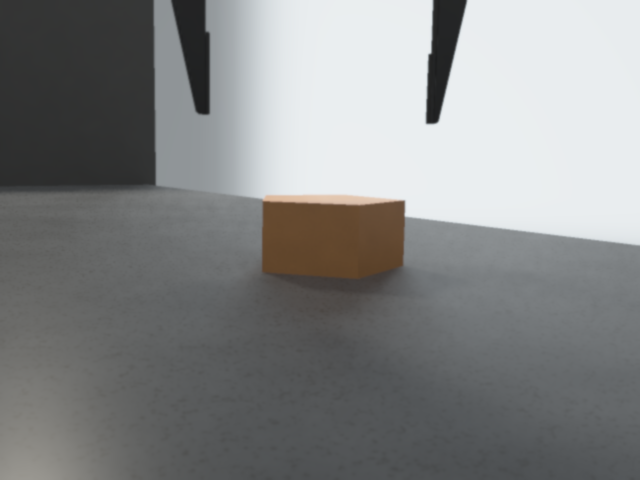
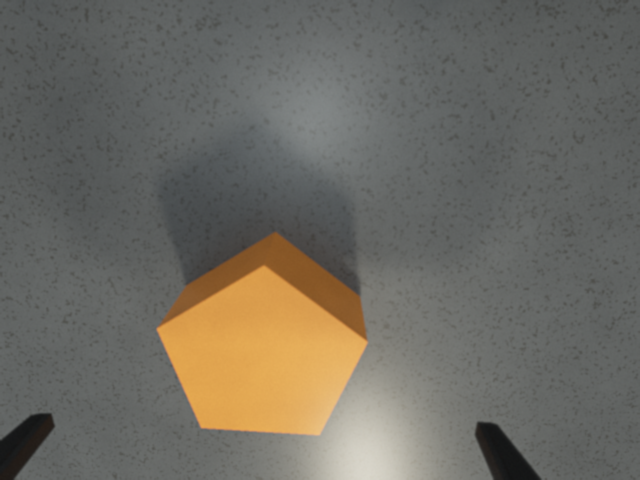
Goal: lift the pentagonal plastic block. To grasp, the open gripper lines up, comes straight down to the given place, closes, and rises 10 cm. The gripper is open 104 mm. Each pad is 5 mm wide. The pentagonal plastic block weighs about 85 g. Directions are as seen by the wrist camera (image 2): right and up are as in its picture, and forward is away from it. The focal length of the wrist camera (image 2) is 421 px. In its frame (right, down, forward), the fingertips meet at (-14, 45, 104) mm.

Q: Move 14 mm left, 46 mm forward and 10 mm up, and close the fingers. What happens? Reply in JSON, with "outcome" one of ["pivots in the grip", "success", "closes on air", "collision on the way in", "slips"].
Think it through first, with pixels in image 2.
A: Open fingertips: (97, 337) and (388, 342)
Their height above the table: 19 mm
Way in: clear.
The fingers overlap it by 11 mm from their tips.
Width at the pads: 62 mm
Once gripped, the pads press on it about 20° from head-on.
Weight: about 85 g
Center of mass: (267, 337), 2 mm horizontally from the middle of where it's gripped
The pads can hold that.
Answer: {"outcome": "success"}

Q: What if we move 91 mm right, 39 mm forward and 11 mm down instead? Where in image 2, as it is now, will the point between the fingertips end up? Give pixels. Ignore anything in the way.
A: (547, 406)

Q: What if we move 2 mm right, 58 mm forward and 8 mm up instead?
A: (290, 336)
